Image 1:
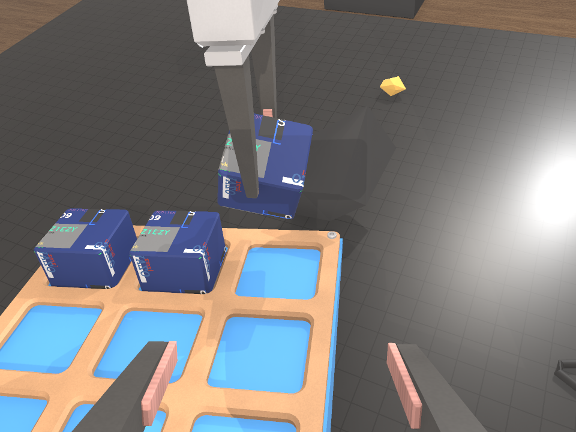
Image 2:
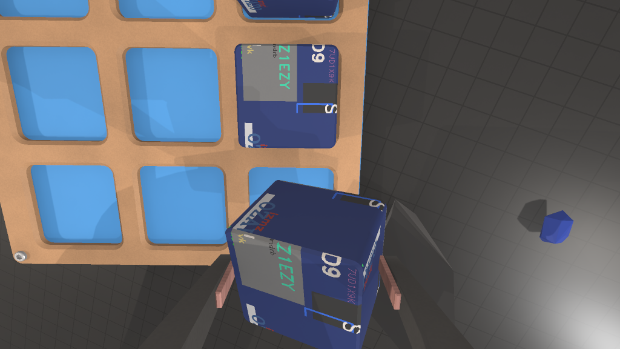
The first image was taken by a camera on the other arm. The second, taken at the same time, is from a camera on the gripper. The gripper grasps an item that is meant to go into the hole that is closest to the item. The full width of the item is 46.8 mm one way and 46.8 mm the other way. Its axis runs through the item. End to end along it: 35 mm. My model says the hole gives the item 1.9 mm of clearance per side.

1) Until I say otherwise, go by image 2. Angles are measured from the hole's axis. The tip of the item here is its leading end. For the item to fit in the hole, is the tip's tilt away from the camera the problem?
No
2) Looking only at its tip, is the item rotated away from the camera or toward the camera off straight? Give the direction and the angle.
Toward the camera, 17°
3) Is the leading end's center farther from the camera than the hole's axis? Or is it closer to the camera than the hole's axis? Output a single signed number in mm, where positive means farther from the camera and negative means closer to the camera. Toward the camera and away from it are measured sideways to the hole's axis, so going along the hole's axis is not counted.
-9.6
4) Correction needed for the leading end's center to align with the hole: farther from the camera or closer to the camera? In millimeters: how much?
9.6 mm farther
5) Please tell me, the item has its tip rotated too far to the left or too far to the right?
Too far to the right.
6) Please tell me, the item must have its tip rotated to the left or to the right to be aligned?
To the left.
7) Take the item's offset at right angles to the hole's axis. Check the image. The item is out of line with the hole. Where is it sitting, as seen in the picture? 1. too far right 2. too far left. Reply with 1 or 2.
1
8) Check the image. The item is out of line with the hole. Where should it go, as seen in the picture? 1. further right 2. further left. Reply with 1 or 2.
2
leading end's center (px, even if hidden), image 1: (261, 181)
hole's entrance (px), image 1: (279, 267)
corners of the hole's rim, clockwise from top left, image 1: (248, 241), (321, 244), (314, 297), (232, 293)
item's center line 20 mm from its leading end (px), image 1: (265, 163)
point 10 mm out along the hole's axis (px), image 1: (277, 255)
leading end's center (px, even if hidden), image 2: (327, 234)
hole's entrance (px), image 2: (290, 209)
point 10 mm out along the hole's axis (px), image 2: (289, 216)
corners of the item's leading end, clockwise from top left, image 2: (275, 179), (385, 200), (377, 287), (284, 260)
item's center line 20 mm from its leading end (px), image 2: (308, 267)
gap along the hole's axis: 53.9 mm
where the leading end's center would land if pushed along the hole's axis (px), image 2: (322, 195)
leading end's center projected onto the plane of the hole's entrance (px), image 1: (270, 248)
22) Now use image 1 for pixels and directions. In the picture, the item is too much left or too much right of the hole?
Too much left
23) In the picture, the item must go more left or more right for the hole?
More right
